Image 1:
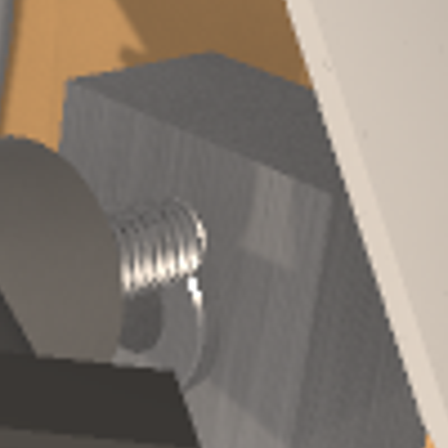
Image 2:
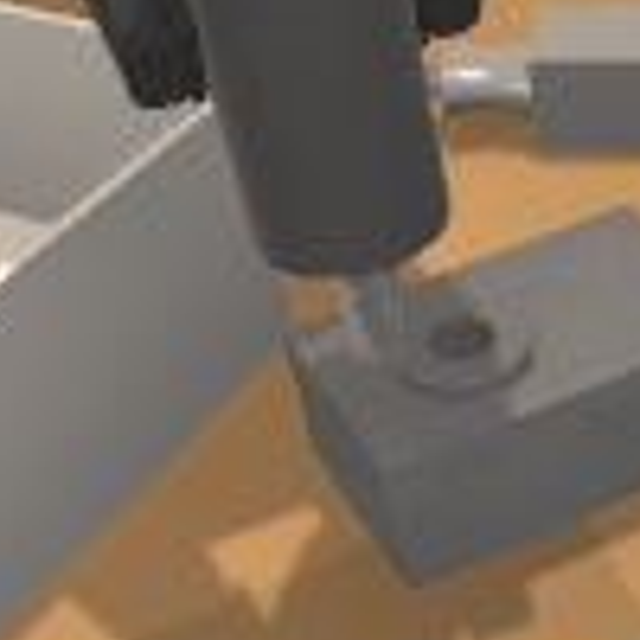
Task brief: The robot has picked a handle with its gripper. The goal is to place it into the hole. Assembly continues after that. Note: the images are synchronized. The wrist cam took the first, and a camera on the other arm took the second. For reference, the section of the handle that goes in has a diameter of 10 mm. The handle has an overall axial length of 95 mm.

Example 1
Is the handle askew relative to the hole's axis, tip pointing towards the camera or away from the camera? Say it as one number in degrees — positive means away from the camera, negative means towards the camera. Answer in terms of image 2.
0.9
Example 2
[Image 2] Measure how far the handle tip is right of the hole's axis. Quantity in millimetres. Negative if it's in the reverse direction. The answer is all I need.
-11.6
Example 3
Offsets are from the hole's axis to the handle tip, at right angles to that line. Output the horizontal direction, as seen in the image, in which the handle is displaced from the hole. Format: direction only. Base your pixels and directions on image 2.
left
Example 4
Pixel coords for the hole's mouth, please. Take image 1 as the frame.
[128, 306]
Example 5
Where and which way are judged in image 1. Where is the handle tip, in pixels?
[174, 238]
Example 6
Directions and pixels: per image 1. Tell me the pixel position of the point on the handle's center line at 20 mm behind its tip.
[33, 270]
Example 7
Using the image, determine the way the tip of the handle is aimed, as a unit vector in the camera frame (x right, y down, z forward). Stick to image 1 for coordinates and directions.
[0.82, -0.11, 0.56]
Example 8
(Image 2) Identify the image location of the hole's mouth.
[461, 338]
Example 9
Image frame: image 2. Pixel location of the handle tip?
[382, 342]
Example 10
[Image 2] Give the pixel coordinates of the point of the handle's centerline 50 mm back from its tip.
[302, 16]
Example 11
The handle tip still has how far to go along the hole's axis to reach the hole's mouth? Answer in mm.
0.3 mm
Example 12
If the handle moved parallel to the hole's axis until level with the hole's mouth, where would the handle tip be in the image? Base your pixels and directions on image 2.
[382, 344]
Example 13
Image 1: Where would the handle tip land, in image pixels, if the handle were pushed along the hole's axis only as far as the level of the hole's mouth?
[176, 238]
